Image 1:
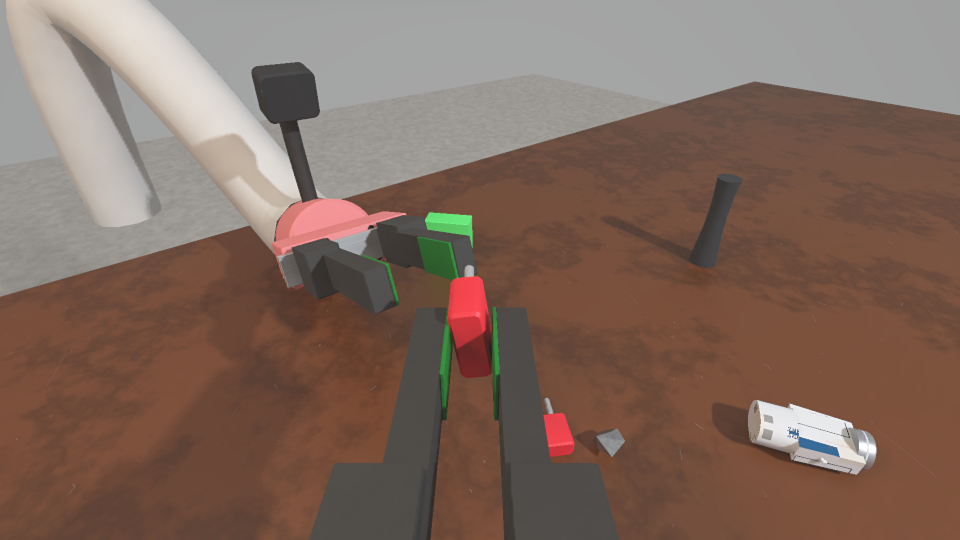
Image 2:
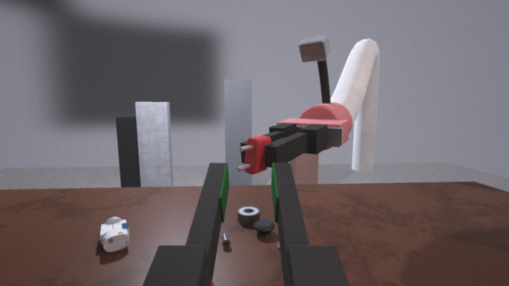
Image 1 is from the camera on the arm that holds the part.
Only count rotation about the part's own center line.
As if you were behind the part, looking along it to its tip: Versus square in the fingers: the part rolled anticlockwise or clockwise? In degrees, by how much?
Anticlockwise, 8 deg
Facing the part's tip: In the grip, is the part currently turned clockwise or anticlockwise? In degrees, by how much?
Clockwise, 8 deg
